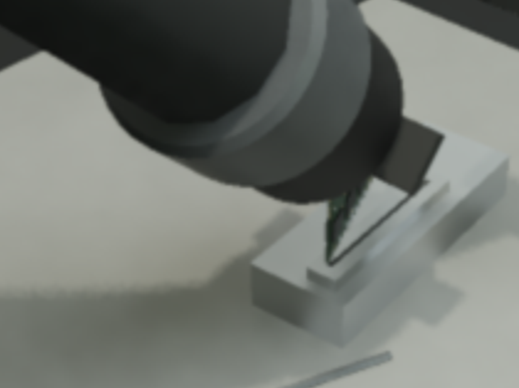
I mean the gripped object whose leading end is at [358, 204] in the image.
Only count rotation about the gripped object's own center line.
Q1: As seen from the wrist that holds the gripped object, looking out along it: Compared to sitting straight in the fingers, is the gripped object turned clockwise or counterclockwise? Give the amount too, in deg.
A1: 15 deg counterclockwise
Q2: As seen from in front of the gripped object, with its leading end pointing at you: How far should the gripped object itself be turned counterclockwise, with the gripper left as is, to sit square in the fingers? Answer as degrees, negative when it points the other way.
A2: 15
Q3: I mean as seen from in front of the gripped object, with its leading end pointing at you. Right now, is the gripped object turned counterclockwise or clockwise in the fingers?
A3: clockwise
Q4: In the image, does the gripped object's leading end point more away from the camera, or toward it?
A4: away
